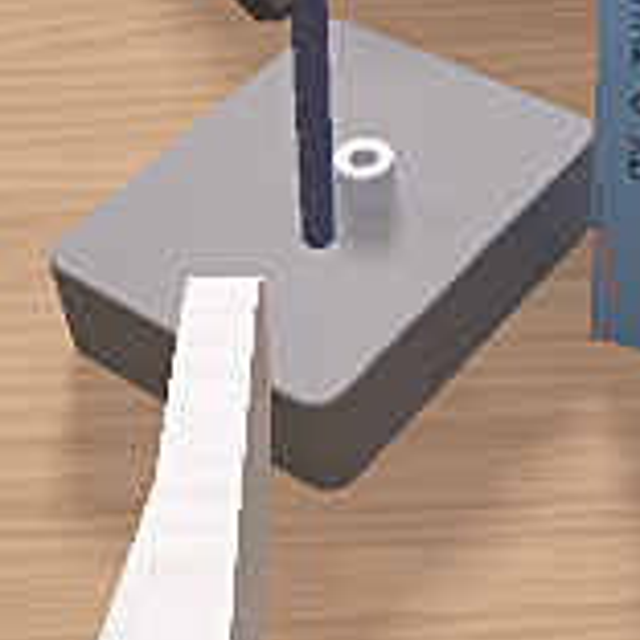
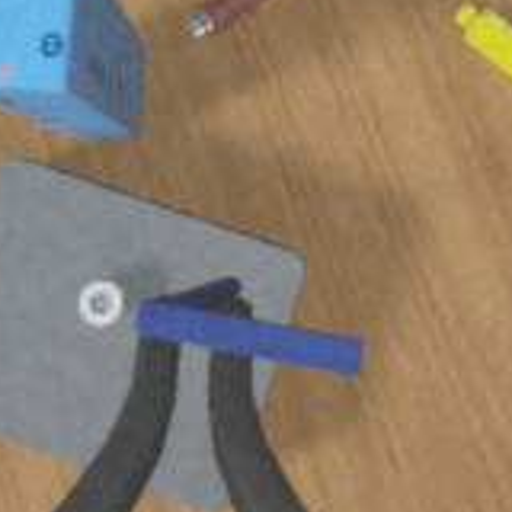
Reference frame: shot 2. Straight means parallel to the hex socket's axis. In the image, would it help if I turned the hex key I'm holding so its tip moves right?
No
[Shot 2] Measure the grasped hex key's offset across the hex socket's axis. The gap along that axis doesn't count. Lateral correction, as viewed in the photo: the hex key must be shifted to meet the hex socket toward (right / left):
Left
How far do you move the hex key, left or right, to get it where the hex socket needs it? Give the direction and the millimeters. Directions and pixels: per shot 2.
30.2 mm left
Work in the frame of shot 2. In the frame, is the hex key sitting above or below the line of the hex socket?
Above
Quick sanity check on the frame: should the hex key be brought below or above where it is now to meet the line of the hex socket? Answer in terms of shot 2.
Below
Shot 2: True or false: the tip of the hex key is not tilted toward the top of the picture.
True
